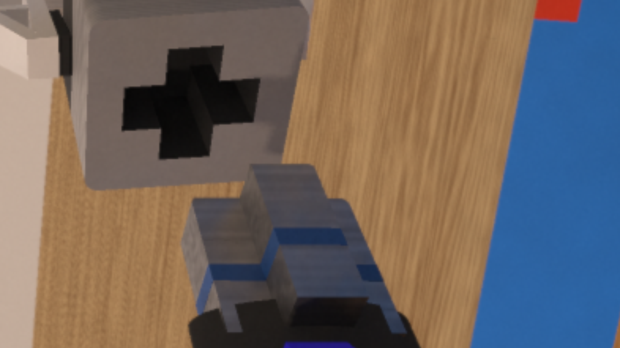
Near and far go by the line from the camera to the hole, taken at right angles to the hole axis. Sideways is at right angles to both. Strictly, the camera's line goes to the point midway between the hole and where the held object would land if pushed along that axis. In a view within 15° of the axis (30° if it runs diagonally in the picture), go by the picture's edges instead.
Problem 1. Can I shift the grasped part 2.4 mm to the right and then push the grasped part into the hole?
Not yet. That move goes the wrong way. Tilt the grasped part's back end 3° to the right and 4° nearer to the camera, pivoting on its tip. Turn it 5° anticlockwise, as seen from its back end. Move the grasped part 2.4 mm to the left. Then guide it straight in.
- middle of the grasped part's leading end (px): (261, 217)
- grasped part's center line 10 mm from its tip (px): (288, 296)
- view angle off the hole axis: 36°
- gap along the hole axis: 21.2 mm
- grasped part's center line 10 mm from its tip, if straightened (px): (291, 289)
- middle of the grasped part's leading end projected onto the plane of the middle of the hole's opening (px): (211, 98)
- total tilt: 5°
